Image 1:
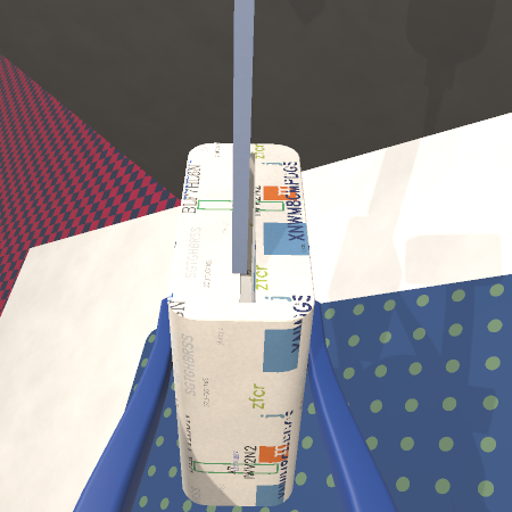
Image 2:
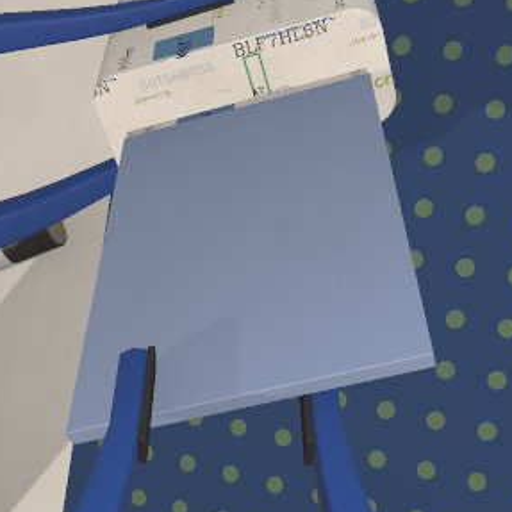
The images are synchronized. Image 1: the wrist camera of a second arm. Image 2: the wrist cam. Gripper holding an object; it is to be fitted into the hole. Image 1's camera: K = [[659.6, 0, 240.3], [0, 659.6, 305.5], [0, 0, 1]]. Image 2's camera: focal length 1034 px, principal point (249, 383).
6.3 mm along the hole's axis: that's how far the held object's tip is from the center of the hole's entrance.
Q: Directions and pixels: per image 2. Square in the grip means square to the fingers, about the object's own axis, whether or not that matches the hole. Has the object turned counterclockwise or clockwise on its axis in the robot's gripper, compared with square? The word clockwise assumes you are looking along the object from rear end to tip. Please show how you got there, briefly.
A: Across its tip, its midline runs from (126, 143) to (370, 77)
Square in the fingers, that would run from (118, 108) to (372, 114)
So it's rolled about 17° counterclockwise
Final answer: Counterclockwise
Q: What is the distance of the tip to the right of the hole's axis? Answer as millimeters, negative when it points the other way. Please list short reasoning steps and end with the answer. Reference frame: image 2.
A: Tip at (246, 111), hole at (245, 106)
Gap along the axis ≈ 6.3 mm
Pushed straight in, it lands at (246, 99)
Its miss has a component of 0.2 px right
Scale that way ≈ 4.38 px/mm
Offset = 0.2 / 4.38 = 0.0 mm
Final answer: 0.0
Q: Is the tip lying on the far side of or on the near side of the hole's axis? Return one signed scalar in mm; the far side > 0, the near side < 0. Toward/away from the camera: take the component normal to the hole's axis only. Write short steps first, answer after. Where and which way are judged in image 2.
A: Image 2: tip at (246, 111), hole at (245, 106)
Image 1: tip at (241, 190), hole at (248, 216)
Let g be the gap along the axis, d the offset away from image 2's camera, and s the offset to the right in image 2
s ≈ 0.0 mm
In image 2 it looks 1.0 mm out along the axis: 0.41 g + 0.91 d = 1.0
In image 1 it looks 5.5 mm out along the axis: 0.83 g - 0.14 d + 0.54 s = 5.5
Solving: g = 6.3 mm, d = -1.8 mm
Final answer: -1.8
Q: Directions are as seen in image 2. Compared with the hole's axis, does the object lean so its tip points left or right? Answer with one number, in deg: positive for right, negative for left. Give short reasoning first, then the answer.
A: Tip at (246, 111)
50 mm back along its center line: (246, 228)
If it were straight, that would be at (246, 227)
The difference has a component of 0.6 px left
At about 5.38 px/mm, that's 0.6 / 5.38 = 0.1 mm
Its rear end leans asin(0.1 / 50) = 0° that way
Final answer: 0
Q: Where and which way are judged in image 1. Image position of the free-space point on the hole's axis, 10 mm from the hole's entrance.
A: (249, 176)
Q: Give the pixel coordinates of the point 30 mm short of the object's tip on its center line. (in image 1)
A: (243, 49)
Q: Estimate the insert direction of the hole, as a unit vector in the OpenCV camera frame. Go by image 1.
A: [-0.01, 0.75, 0.66]
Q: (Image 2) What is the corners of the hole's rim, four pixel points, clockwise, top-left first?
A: (126, 132), (366, 67), (369, 80), (130, 144)
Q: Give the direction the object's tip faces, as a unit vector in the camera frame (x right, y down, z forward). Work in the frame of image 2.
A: [0.00, -0.64, 0.77]
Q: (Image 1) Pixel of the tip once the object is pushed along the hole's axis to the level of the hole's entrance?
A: (240, 215)
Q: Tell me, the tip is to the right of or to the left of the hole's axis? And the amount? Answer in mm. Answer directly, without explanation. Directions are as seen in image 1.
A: Left, 1.7 mm
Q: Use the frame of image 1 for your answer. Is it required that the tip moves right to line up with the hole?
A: Yes
